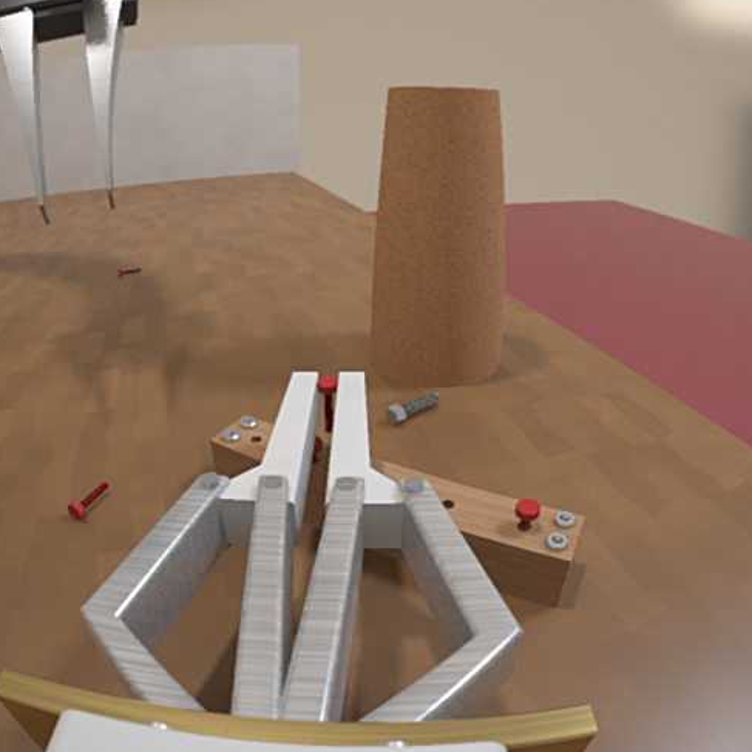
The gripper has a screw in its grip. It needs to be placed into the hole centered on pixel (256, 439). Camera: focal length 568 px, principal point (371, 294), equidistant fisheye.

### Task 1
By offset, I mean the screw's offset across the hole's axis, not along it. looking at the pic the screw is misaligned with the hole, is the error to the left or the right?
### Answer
to the right
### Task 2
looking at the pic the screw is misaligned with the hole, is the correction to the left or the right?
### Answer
to the left
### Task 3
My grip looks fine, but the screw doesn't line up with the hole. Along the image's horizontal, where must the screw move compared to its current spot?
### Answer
To the left of it.
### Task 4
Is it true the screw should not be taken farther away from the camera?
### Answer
No
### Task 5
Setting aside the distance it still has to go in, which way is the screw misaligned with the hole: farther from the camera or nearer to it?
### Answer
Nearer
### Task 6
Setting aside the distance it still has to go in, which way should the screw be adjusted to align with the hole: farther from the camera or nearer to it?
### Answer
Farther
